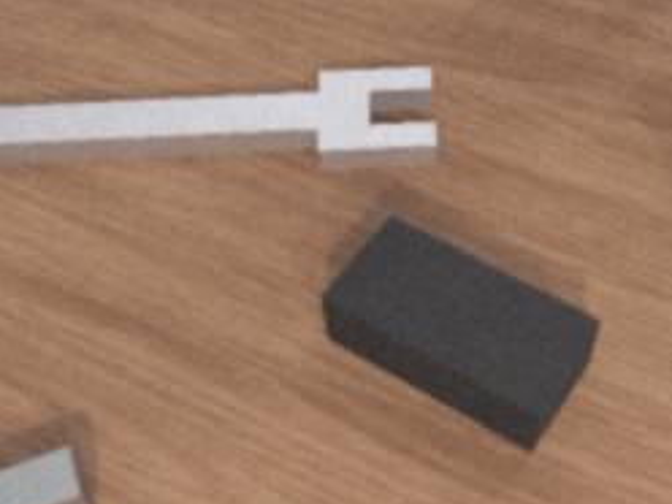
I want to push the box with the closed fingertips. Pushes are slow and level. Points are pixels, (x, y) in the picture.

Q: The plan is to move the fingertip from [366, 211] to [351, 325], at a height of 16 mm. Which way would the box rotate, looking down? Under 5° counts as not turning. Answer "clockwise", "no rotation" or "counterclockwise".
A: counterclockwise
